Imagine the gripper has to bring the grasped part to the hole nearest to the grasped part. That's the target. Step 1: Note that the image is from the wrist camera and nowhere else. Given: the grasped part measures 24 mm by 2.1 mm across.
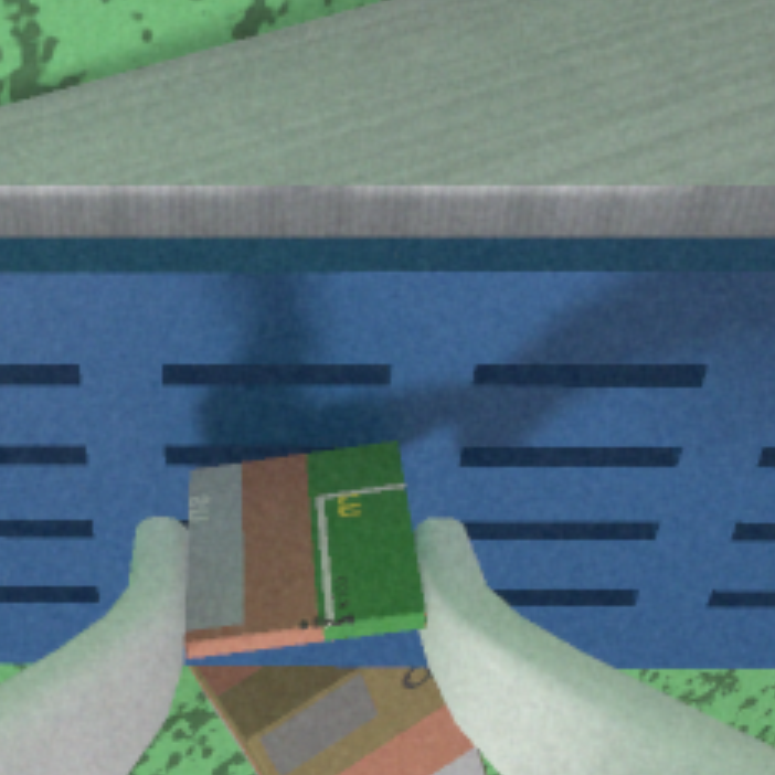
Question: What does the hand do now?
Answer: Tilt the grasped part's rear end 11° away from the camera, pivoting on its leading end. Roll it 10° clockwise, as seen from its rear end. Shift the grasped part 2.4 mm left. Then guide it straight in.
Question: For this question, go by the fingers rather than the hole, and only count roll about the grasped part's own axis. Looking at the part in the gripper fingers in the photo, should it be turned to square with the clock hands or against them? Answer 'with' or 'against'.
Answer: with
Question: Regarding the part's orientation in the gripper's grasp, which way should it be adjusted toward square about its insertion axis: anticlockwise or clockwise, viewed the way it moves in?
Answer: Clockwise
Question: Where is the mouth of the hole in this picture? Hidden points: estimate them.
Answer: (273, 456)
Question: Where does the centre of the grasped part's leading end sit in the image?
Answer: (294, 462)
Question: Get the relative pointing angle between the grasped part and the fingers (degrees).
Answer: 14
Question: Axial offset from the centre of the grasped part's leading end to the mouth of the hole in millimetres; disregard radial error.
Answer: 0.9 mm
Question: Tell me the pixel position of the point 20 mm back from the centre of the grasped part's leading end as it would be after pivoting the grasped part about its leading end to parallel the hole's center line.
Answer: (299, 591)
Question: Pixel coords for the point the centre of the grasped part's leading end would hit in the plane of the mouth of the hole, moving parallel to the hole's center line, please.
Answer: (294, 456)
